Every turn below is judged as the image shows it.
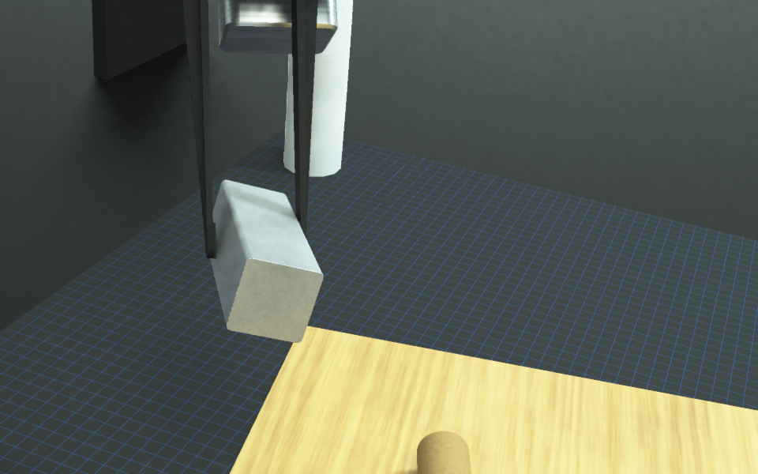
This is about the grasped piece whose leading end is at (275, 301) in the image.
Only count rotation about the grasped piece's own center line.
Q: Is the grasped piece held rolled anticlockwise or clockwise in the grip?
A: clockwise
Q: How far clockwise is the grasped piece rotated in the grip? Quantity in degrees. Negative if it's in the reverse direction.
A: 15
